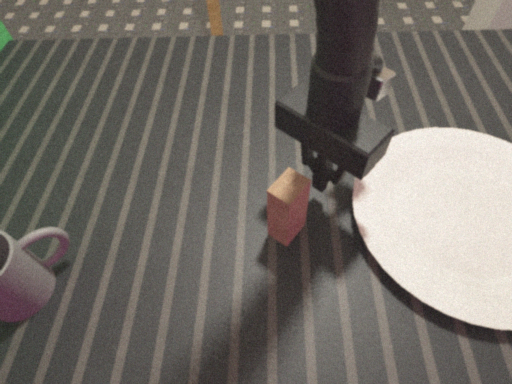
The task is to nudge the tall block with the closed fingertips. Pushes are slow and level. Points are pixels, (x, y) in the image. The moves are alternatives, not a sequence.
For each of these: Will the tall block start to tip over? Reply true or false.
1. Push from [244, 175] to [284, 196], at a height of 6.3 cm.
true
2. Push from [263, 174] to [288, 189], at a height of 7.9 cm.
true
